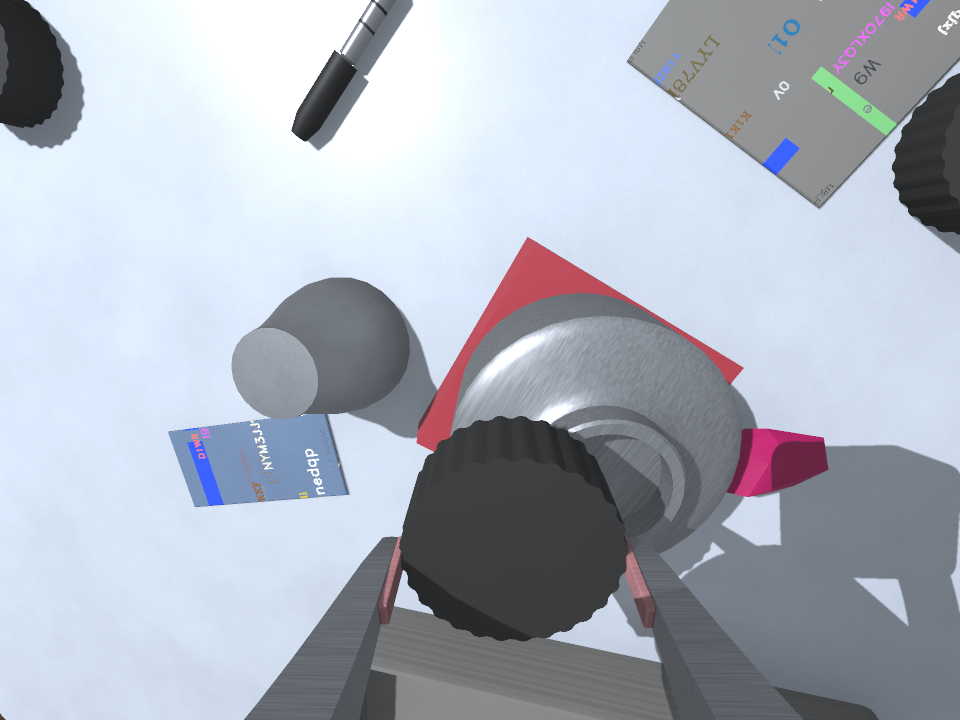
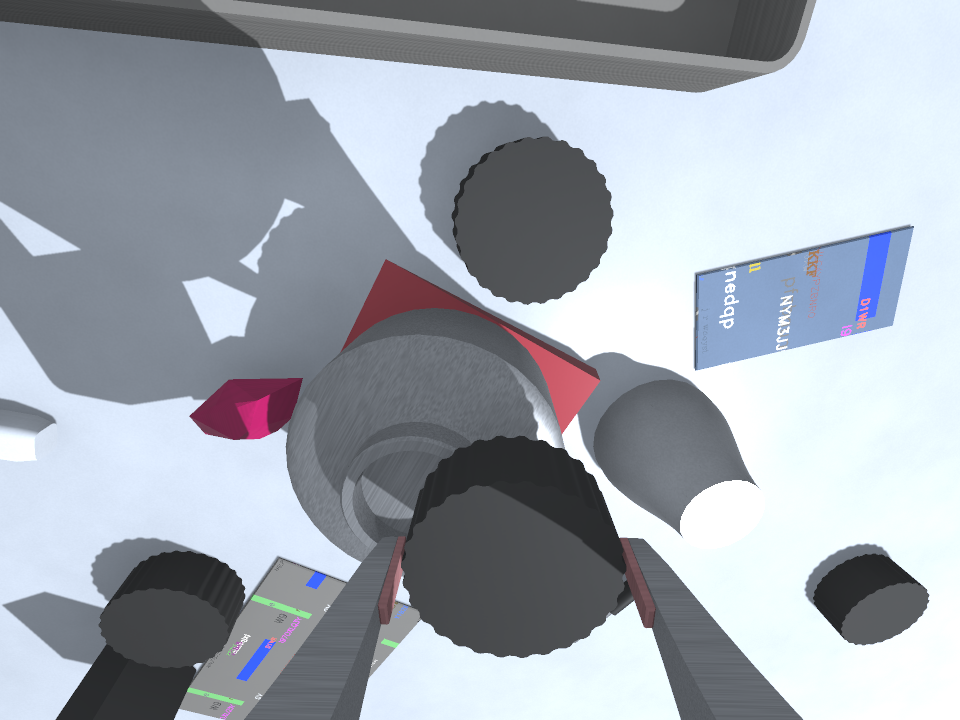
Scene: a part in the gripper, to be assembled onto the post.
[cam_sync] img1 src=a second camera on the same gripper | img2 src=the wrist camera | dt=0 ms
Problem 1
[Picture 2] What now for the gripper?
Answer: Move the part 26.3 mm left and 3.1 mm away from the camera. Then slide it straight on.
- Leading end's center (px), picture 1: [510, 502]
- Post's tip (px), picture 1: [606, 492]
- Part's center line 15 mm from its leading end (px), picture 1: [512, 543]
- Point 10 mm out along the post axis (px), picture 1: [616, 516]
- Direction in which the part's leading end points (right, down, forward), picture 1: [0.03, -0.32, 0.95]
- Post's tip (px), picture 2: [415, 506]
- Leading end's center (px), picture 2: [509, 519]
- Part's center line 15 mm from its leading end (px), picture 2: [511, 561]
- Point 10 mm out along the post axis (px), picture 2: [408, 530]
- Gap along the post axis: 5.0 mm
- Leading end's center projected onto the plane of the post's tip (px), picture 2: [509, 507]
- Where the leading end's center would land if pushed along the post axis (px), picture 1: [509, 491]

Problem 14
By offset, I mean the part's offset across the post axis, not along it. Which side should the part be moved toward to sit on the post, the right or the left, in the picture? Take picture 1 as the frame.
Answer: right

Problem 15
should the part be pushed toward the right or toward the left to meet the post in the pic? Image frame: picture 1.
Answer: toward the right
